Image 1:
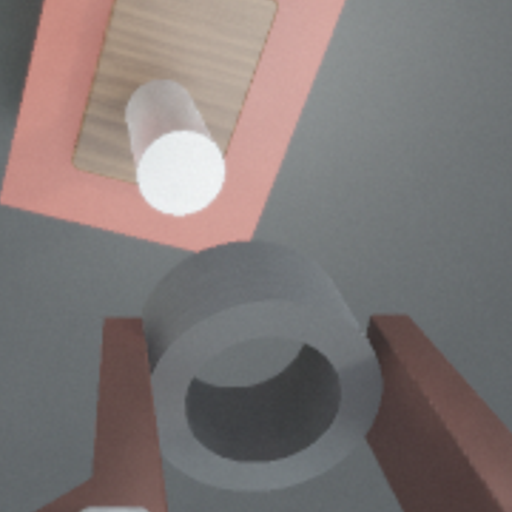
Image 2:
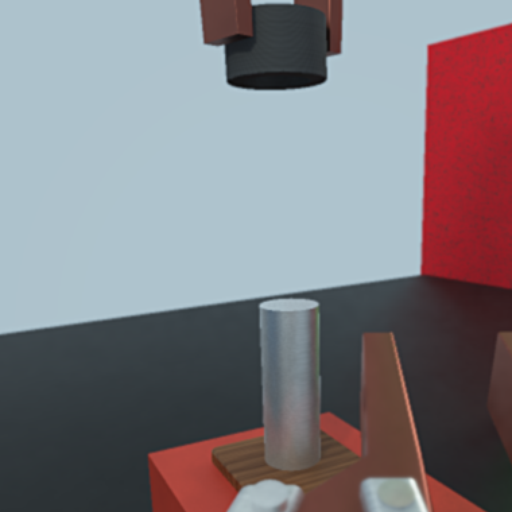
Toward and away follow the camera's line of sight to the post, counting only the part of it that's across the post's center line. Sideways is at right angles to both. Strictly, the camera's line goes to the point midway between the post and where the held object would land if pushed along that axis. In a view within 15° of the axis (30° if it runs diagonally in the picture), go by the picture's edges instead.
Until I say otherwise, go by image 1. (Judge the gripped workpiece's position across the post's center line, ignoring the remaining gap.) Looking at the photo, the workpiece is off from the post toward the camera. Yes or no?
No
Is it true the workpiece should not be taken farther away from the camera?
Yes
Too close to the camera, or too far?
Too far.
